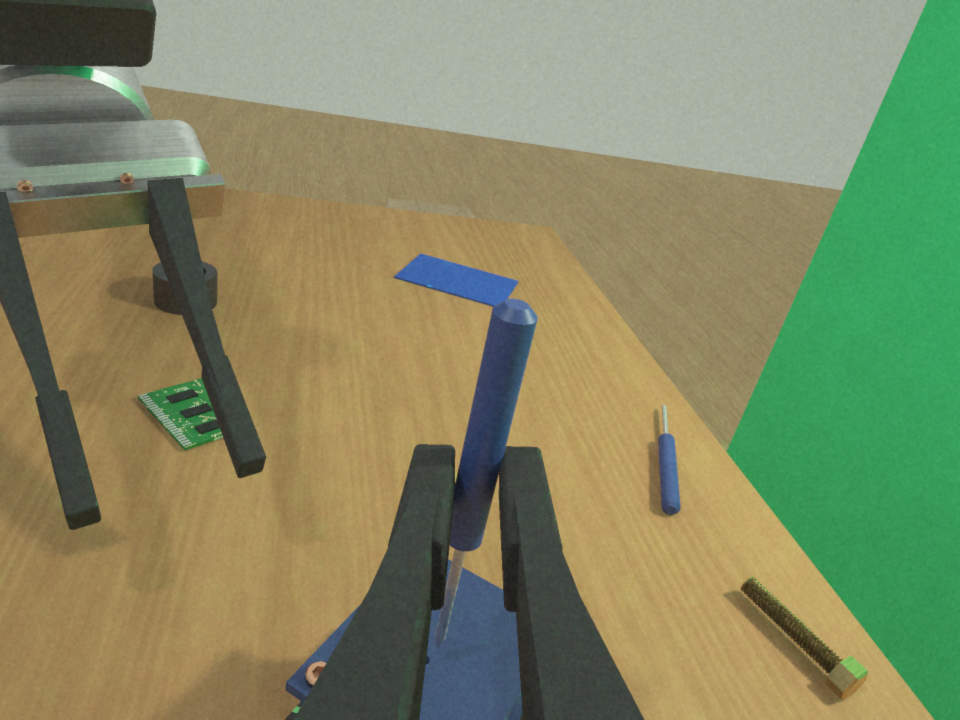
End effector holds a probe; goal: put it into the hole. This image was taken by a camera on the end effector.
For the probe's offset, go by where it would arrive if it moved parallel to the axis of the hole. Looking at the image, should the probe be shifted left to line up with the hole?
Yes
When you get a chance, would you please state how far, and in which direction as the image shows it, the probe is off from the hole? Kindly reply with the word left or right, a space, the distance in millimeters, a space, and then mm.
right 2.8 mm
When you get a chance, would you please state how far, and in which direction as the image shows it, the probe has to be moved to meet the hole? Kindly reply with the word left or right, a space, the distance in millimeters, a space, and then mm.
left 2.8 mm
